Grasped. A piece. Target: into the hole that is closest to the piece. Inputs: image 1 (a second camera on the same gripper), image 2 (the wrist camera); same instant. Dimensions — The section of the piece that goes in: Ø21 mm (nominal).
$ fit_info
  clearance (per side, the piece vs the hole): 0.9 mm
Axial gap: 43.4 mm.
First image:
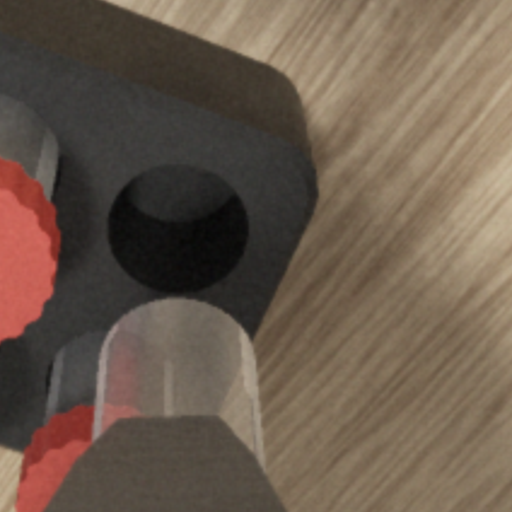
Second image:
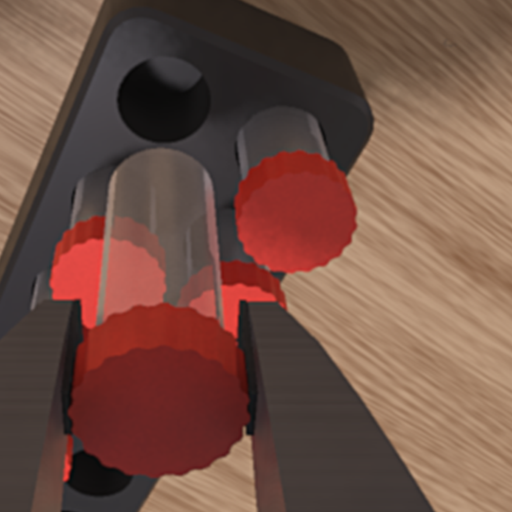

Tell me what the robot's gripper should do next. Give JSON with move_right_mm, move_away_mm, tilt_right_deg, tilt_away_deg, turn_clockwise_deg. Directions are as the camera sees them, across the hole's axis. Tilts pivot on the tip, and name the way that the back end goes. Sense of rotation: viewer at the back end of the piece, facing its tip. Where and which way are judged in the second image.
{"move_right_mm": 0.6, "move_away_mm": 0.0, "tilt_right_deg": 0, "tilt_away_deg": 0, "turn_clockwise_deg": 0}
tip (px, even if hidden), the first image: (177, 364)
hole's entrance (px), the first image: (177, 230)
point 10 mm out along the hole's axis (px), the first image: (177, 258)
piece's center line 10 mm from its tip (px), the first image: (177, 403)
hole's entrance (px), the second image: (163, 101)
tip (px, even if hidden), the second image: (160, 192)
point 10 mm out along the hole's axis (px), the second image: (163, 119)
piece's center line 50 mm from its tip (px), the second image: (159, 353)
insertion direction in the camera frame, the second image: [-0.01, -0.56, 0.83]
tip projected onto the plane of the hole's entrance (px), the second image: (161, 101)
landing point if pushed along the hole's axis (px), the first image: (178, 227)
